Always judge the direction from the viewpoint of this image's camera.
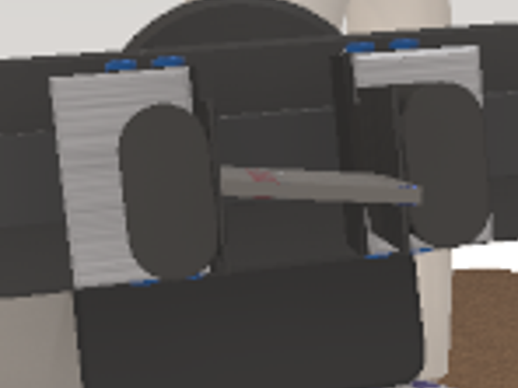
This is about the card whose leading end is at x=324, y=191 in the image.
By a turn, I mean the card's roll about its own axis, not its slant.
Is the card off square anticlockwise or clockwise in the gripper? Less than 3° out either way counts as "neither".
Clockwise
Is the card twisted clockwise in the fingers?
Yes
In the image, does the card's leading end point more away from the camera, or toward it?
Toward
